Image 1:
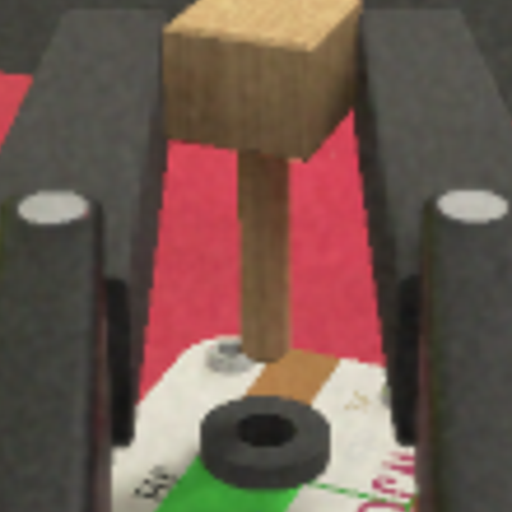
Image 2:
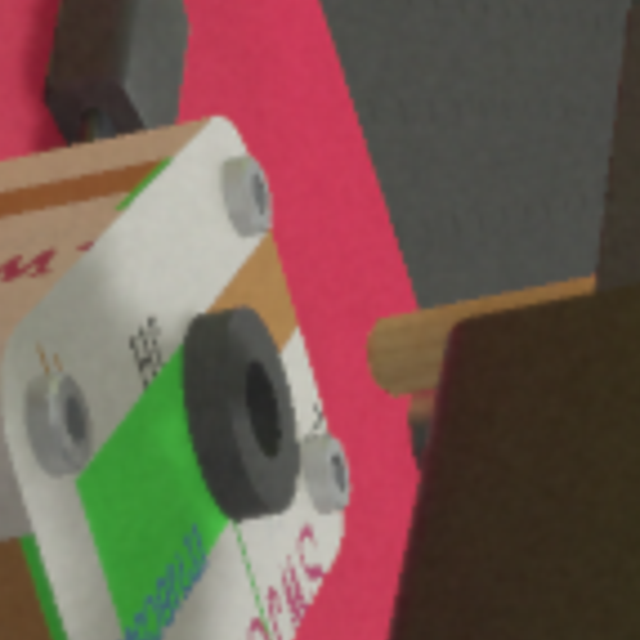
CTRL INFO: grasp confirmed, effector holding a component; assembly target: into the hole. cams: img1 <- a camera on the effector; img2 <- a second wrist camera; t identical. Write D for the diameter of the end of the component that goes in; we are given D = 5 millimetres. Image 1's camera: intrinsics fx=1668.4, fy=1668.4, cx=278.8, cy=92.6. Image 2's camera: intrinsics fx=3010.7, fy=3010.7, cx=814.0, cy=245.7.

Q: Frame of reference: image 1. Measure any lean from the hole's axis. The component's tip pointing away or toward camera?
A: away

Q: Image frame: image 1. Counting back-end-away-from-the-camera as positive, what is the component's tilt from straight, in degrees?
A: -1.8 degrees

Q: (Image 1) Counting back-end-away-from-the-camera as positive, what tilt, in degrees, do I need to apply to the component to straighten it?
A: 1.8 degrees

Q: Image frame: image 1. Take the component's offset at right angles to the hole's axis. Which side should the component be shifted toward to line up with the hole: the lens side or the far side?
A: the lens side

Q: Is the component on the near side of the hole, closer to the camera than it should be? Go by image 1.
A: No

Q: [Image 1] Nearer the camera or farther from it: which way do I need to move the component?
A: Nearer the camera.
